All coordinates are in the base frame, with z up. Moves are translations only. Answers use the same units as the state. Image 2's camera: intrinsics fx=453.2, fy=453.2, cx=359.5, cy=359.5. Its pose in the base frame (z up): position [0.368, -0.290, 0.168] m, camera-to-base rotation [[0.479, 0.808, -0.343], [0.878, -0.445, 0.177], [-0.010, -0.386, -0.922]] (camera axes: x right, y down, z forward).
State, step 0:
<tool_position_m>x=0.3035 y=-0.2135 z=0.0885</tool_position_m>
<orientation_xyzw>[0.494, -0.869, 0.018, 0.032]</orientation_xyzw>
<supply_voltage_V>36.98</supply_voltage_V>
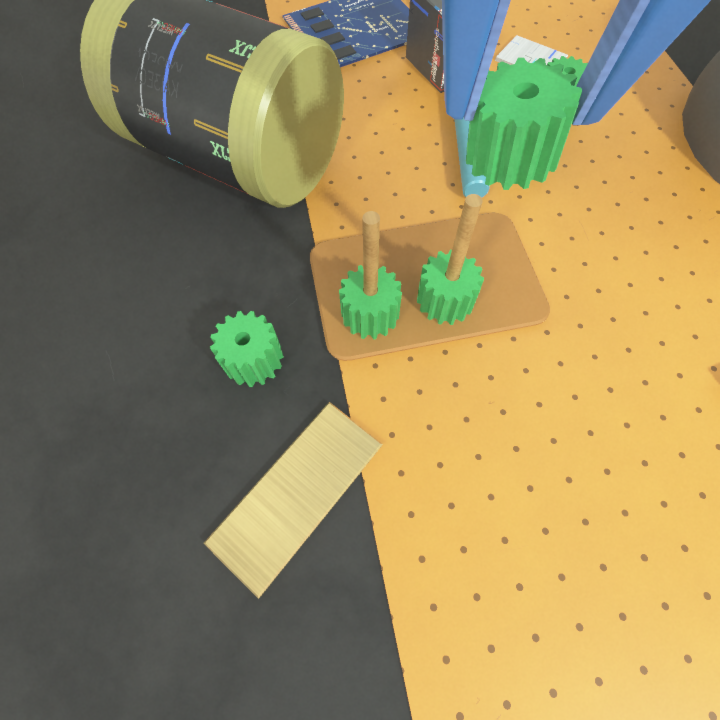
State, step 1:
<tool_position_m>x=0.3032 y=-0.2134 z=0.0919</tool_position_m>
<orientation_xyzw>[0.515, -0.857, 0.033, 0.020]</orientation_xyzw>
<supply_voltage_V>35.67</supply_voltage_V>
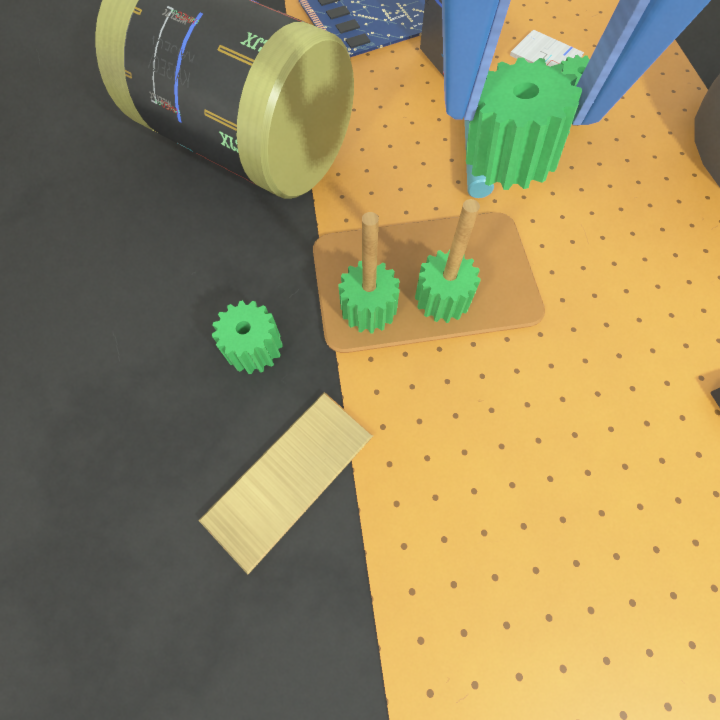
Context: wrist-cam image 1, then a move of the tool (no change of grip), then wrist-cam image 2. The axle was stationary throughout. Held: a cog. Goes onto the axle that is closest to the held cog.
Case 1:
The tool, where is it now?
x=0.3032 y=-0.2134 z=0.0919
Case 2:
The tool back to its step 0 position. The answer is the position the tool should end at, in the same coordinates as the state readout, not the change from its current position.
x=0.3035 y=-0.2135 z=0.0885
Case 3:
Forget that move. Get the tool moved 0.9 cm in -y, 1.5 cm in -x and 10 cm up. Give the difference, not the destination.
x=-0.0150 y=-0.0090 z=0.1000
